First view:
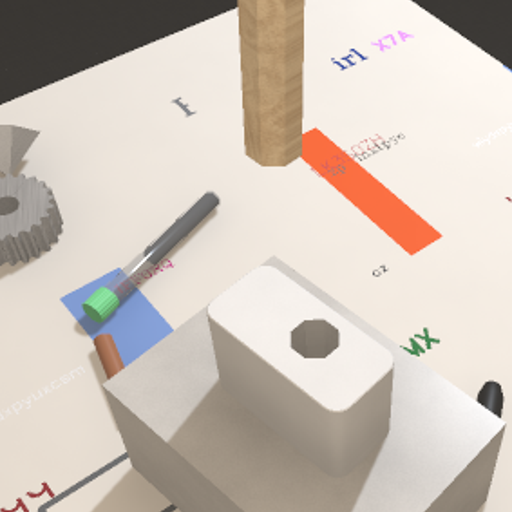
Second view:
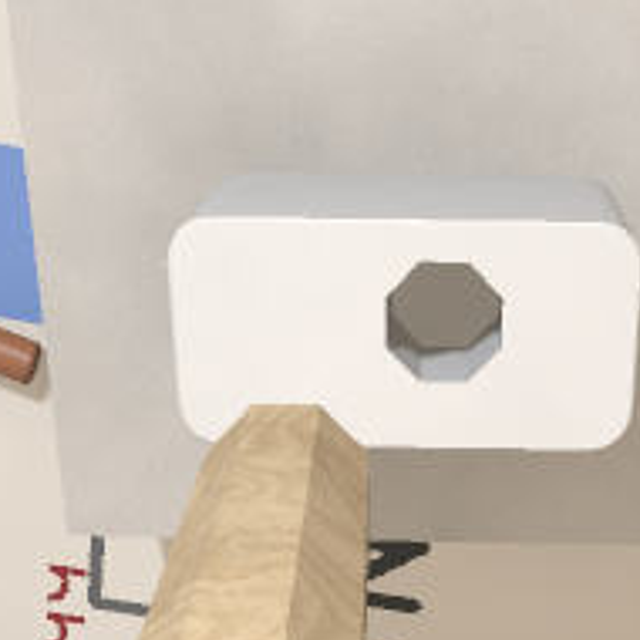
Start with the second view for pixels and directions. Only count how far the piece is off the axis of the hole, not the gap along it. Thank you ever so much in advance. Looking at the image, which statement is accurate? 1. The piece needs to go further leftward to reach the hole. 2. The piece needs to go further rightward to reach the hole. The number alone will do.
2
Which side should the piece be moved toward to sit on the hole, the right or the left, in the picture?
right
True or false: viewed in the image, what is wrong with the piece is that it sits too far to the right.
False
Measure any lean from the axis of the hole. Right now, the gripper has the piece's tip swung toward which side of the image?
Left
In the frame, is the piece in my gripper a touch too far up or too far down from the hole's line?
up
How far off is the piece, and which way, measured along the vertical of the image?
1.1 mm toward the top
